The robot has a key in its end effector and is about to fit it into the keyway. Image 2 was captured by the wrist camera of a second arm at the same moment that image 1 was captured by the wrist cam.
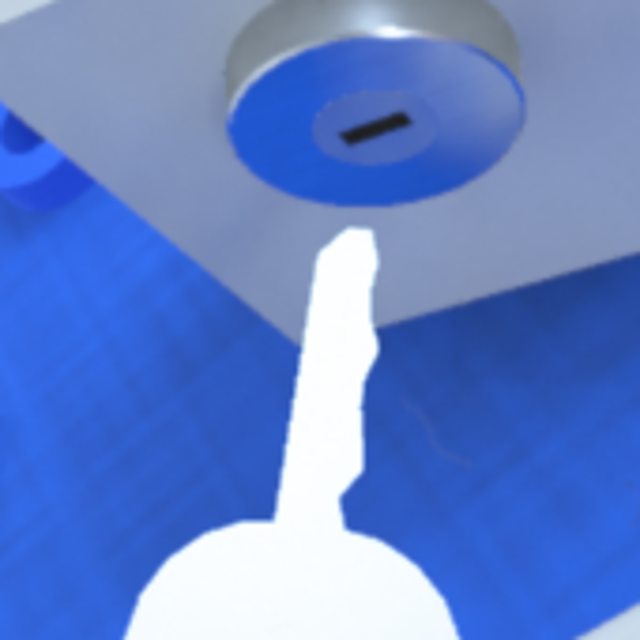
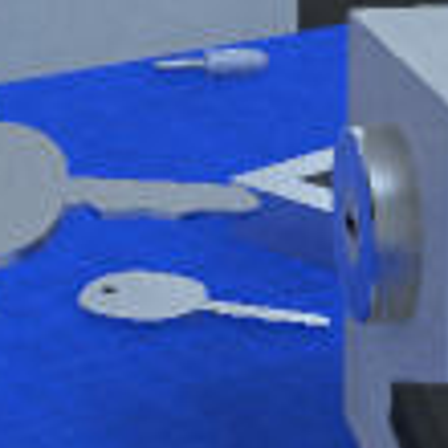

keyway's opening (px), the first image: (375, 128)
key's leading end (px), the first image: (359, 236)
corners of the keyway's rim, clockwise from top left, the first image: (336, 132), (402, 109), (415, 123), (349, 146)
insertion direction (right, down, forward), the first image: [-0.03, -0.88, 0.48]
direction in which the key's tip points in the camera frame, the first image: [0.15, -0.90, 0.41]
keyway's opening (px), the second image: (350, 224)
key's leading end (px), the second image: (258, 207)
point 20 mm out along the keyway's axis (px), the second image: (217, 229)
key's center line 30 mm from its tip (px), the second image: (59, 196)
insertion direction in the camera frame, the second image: [1.00, -0.04, 0.02]
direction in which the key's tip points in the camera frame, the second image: [0.99, 0.04, -0.15]
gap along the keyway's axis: 14 mm
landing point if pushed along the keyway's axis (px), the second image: (349, 203)
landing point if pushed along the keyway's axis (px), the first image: (352, 116)
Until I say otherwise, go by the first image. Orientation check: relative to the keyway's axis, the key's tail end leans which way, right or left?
left
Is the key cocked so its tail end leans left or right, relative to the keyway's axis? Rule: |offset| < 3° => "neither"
left
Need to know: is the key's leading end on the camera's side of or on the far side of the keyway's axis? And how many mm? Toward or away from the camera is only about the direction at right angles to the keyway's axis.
camera's side, 2 mm
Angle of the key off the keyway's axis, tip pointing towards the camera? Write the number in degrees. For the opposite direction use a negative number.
3
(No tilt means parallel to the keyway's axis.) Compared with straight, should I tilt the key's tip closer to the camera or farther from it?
Farther from the camera.
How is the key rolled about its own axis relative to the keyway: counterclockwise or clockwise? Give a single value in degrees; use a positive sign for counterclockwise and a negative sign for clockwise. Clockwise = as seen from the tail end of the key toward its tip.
-30
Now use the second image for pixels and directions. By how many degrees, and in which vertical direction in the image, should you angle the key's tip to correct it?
5° up
